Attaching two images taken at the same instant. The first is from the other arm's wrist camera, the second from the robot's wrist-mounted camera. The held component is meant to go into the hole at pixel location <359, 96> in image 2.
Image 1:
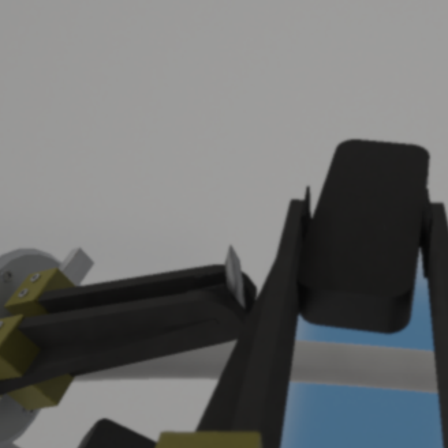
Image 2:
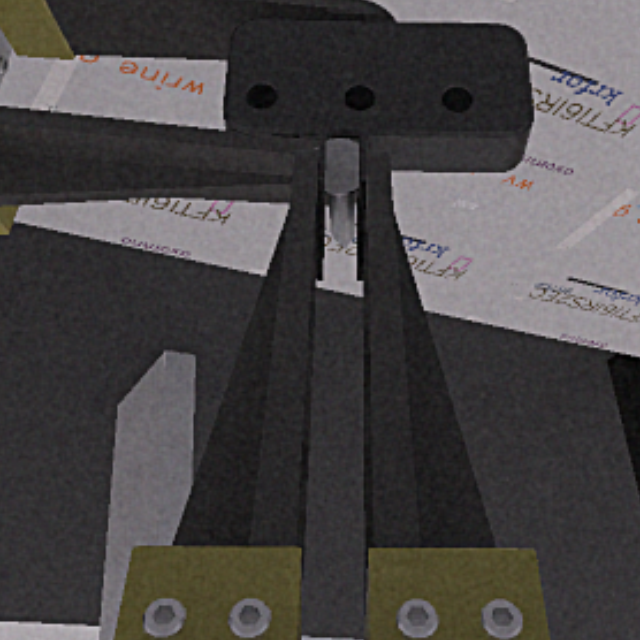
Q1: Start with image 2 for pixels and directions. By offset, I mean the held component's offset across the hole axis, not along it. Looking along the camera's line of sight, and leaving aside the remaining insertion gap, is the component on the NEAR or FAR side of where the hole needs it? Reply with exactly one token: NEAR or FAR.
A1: NEAR
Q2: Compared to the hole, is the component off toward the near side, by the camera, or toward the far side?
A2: Toward the near side, 36.8 mm.
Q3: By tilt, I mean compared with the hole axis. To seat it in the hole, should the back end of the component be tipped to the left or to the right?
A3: right
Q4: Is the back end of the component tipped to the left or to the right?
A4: left
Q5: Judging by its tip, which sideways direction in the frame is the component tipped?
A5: Right
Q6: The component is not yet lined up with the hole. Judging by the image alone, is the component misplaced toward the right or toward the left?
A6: Toward the left
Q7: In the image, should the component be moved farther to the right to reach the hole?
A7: Yes
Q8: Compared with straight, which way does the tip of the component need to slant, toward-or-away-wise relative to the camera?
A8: Toward the camera
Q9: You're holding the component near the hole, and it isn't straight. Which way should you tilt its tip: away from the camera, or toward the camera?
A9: toward
